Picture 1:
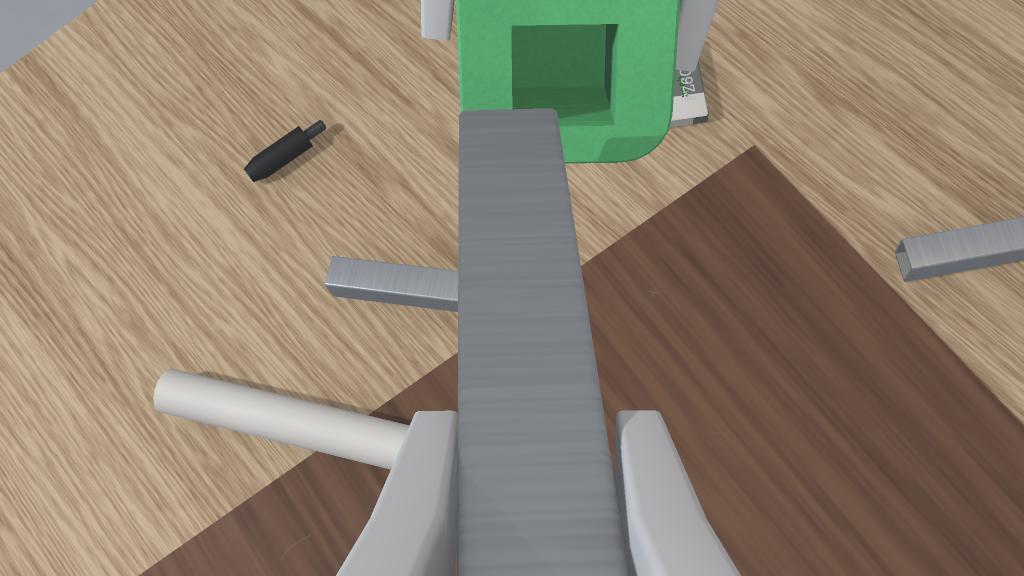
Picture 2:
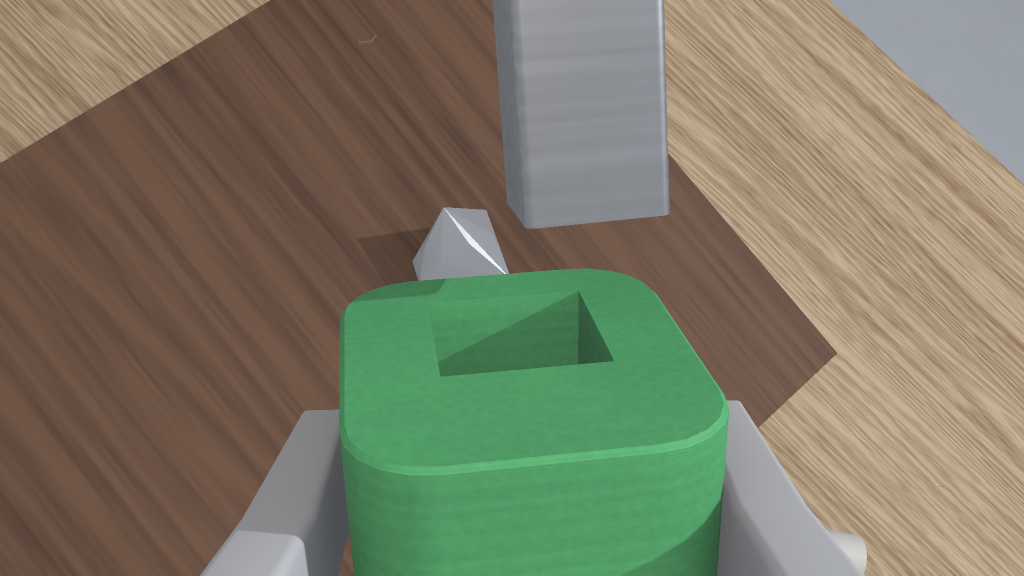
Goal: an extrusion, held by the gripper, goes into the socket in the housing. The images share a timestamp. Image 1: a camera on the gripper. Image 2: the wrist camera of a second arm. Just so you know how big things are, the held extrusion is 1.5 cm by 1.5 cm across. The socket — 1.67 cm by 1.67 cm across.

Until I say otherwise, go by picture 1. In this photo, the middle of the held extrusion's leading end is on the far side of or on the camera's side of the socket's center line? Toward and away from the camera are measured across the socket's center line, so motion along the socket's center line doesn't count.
Far side
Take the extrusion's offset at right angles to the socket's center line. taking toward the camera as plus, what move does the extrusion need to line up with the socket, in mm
+8.2 mm
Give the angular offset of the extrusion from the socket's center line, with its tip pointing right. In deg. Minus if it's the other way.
-1.0
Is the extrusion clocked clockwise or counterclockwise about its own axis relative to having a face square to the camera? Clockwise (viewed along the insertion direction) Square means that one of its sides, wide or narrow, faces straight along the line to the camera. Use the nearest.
Clockwise
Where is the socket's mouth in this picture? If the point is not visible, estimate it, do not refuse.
(564, 76)
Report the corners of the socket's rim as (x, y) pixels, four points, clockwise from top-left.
(511, 25), (618, 23), (614, 125), (512, 127)
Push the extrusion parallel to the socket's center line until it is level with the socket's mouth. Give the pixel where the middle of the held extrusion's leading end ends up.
(508, 130)
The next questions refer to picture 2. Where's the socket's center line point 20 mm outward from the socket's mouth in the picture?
(511, 140)
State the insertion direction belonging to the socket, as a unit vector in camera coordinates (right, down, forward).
[0.02, 0.91, 0.41]
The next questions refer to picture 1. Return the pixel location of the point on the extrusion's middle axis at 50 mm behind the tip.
(524, 366)
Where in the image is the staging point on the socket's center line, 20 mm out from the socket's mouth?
(571, 121)
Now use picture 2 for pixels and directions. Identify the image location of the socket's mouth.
(515, 330)
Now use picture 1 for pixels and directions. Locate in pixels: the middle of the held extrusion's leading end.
(508, 152)
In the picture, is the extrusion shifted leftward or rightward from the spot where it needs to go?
It's shifted leftward.
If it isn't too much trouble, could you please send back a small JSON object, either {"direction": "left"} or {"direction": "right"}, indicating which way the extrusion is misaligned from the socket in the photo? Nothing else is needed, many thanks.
{"direction": "left"}
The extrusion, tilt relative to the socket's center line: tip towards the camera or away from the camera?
Towards
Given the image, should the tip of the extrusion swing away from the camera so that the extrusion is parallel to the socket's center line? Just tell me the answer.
Yes
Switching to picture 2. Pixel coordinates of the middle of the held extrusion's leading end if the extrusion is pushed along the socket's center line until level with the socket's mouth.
(583, 288)
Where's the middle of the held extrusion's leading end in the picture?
(584, 207)
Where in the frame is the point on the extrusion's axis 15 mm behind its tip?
(577, 64)
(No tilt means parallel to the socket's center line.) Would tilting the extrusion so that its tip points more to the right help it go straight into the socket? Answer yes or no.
no
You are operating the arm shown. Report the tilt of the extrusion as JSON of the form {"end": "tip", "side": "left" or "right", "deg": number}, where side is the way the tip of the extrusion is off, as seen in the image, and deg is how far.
{"end": "tip", "side": "right", "deg": 3.0}
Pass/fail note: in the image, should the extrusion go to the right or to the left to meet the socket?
To the left
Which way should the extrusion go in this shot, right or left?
It should go left.
